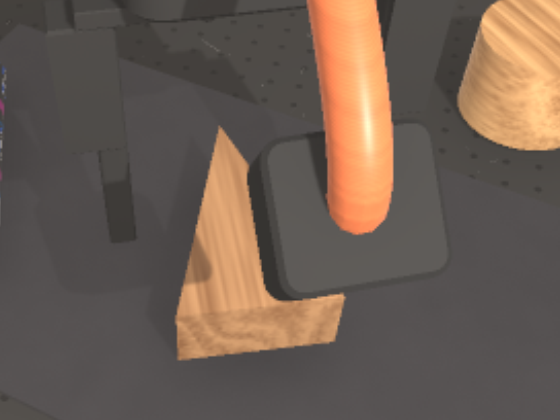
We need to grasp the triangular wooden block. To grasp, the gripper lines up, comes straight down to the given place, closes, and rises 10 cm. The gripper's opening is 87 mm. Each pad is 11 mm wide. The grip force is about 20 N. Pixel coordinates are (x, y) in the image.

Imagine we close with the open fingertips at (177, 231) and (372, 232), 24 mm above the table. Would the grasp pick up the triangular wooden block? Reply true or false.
true
